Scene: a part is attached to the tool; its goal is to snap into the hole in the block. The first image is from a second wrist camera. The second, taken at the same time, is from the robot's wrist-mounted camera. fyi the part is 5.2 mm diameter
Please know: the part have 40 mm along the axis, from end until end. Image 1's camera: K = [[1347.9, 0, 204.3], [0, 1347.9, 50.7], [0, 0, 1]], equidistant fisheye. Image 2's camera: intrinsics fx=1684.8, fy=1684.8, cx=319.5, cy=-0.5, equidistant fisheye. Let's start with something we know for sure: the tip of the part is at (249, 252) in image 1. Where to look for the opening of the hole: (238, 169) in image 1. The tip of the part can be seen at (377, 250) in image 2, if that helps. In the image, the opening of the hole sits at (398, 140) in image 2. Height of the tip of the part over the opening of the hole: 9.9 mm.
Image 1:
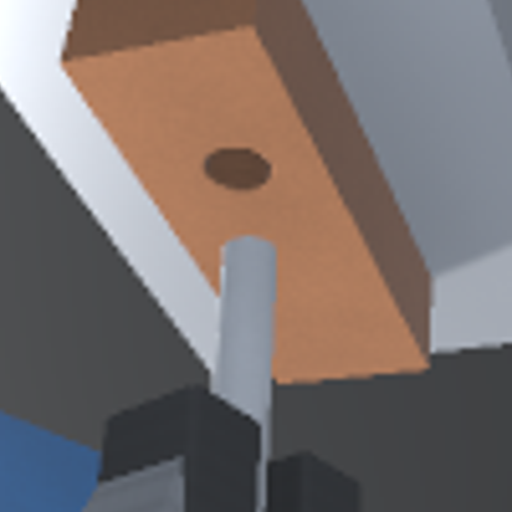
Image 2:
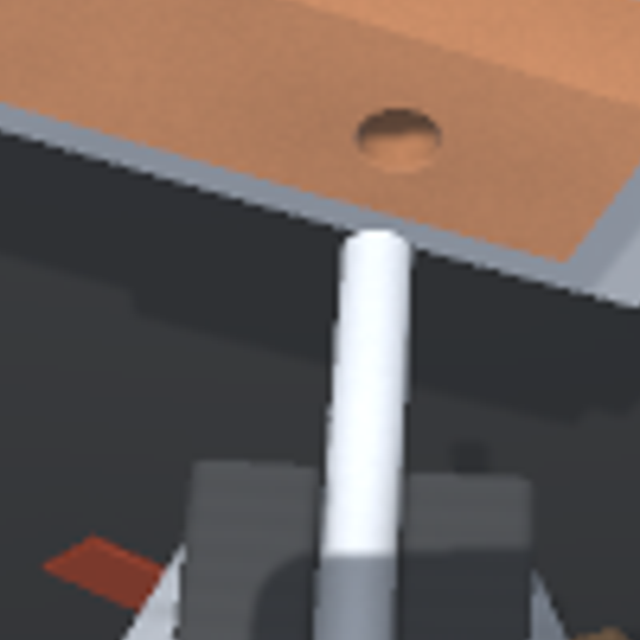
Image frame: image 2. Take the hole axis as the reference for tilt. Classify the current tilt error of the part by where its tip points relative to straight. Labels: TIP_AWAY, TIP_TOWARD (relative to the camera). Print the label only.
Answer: TIP_TOWARD
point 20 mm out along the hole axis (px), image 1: (213, 341)
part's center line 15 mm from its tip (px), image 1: (241, 388)
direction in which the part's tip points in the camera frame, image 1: [0.07, -0.71, 0.70]
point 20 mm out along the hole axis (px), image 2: (392, 343)
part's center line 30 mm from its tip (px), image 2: (354, 613)
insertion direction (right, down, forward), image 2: [0.05, -0.67, 0.74]
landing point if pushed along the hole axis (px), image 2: (381, 155)
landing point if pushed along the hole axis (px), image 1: (260, 170)
